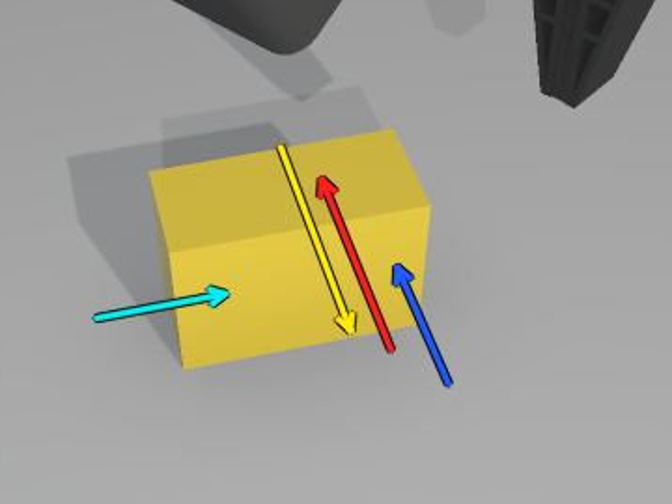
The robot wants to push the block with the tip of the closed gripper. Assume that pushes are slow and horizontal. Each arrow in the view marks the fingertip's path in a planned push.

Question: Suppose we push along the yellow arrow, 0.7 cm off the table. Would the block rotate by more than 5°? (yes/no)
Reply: yes
